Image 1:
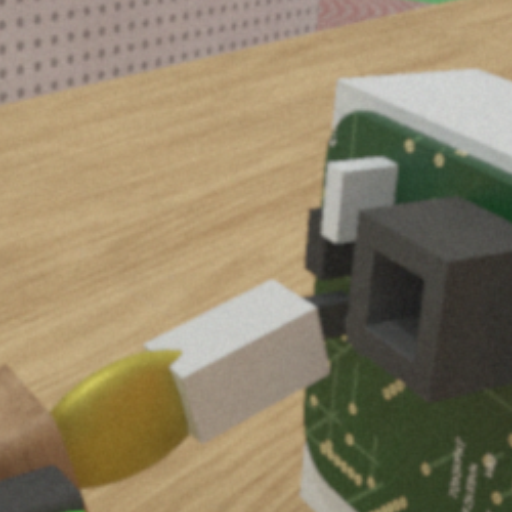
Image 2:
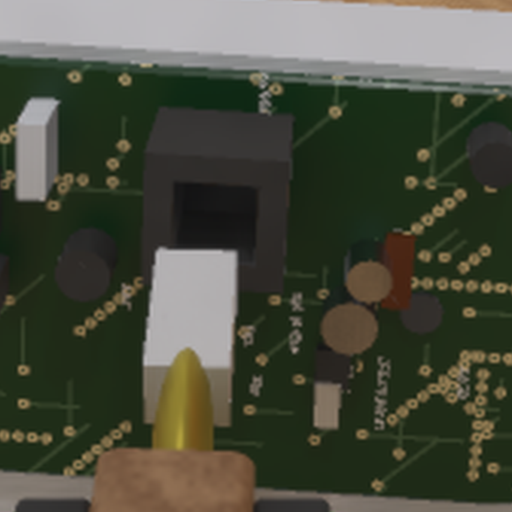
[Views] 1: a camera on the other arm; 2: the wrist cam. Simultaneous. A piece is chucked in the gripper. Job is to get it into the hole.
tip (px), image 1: [302, 325]
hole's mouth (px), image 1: [392, 304]
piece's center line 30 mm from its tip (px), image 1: [70, 448]
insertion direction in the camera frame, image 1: [0.87, -0.13, 0.48]
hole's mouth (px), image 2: [214, 223]
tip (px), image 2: [196, 277]
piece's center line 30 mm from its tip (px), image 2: [178, 496]
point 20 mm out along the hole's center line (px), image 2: [199, 303]
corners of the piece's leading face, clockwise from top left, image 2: [158, 248], [234, 250], [233, 305], [160, 303]
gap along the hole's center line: 0.0120 m
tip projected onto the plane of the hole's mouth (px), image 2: [206, 231]
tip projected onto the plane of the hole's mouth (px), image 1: [387, 309]
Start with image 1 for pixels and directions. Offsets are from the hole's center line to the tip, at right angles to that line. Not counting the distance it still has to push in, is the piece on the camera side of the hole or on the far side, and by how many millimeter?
On the far side, 1.4 mm.
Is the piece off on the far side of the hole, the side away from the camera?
Yes
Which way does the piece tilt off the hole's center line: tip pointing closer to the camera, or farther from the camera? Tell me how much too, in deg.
closer, 6.5°
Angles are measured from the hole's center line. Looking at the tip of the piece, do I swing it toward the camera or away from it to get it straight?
Away
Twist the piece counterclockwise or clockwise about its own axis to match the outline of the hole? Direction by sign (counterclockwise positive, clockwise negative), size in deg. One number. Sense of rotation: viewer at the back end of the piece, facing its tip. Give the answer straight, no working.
-1.1
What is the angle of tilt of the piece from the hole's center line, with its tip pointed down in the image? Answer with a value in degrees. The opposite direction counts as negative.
-16.0
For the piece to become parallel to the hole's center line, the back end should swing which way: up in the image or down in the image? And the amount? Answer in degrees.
up, 16.0°
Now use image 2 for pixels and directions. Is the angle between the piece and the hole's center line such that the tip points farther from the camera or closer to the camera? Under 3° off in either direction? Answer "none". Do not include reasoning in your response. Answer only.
closer
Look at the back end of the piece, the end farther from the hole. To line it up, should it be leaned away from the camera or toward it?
Toward it
